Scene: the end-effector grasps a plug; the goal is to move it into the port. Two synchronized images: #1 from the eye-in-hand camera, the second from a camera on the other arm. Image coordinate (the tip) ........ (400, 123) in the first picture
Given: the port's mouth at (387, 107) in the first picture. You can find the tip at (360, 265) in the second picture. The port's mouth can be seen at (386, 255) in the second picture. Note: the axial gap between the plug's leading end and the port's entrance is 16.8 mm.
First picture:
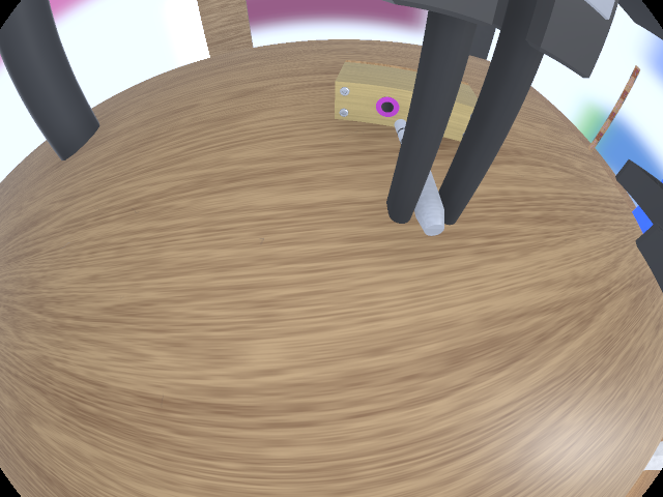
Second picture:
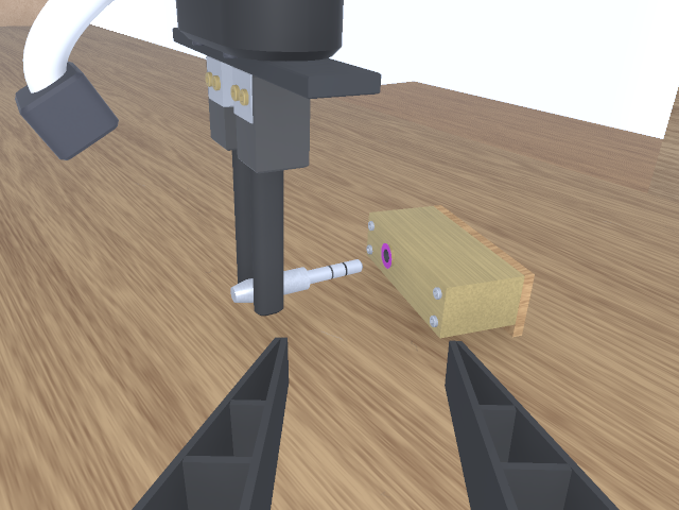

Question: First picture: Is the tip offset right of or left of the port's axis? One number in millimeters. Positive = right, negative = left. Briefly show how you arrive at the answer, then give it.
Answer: Tip at (400, 123), port at (387, 107)
Gap along the axis ≈ 16.8 mm
Pushed straight in, it lands at (399, 108)
Its miss has a component of 11.7 px right
Scale that way ≈ 1.81 px/mm
Offset = 11.7 / 1.81 = 6.5 mm
So: 6.5
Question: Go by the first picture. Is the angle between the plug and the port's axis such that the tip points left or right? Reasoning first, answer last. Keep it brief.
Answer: Tip at (400, 123)
50 mm back along its center line: (425, 196)
If it were straight, that would be at (401, 194)
The difference has a component of 24.0 px right
At about 2.72 px/mm, that's 24.0 / 2.72 = 8.8 mm
Its tail end leans asin(8.8 / 50) = 10° that way, so its tip points left
So: left
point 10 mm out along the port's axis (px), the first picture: (387, 115)
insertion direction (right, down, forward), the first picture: [0.18, -0.86, 0.49]
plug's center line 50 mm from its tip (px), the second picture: (264, 287)
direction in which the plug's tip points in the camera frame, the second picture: [0.87, -0.19, 0.46]
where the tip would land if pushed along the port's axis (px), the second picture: (391, 261)
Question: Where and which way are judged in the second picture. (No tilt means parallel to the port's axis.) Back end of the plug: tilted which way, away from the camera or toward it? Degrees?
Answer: Toward the camera, 9°
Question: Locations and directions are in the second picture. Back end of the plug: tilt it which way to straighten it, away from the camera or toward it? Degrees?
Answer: Away from the camera, 9°
